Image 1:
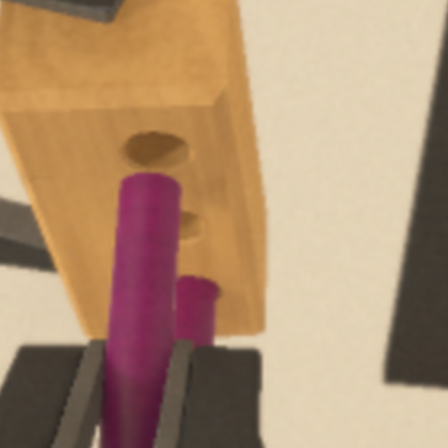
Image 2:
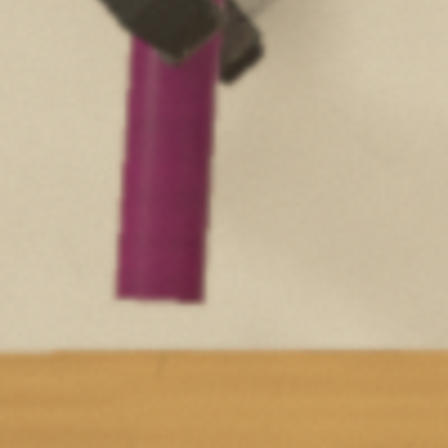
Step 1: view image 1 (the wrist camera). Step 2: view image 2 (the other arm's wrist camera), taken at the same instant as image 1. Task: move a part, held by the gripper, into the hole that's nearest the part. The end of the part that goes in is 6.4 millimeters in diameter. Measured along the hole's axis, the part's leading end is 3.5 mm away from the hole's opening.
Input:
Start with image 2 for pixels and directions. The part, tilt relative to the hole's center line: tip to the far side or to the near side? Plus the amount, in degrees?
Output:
1° to the far side

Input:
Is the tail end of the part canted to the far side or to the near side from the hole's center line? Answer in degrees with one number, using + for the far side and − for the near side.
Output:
-1

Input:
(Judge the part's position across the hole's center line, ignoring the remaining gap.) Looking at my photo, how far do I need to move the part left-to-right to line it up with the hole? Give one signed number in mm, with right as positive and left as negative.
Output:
-1.0 mm

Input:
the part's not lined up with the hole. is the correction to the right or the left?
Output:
to the left

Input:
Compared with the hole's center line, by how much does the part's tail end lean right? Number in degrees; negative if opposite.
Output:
3
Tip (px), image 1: (150, 187)
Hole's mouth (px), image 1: (156, 153)
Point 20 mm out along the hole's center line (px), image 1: (144, 326)
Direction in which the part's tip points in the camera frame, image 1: [0.02, -0.86, 0.50]
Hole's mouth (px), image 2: (144, 350)
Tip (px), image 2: (159, 302)
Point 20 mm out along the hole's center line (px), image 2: (146, 72)
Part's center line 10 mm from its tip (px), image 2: (168, 162)
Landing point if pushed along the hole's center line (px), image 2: (159, 350)
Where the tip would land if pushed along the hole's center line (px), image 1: (152, 160)
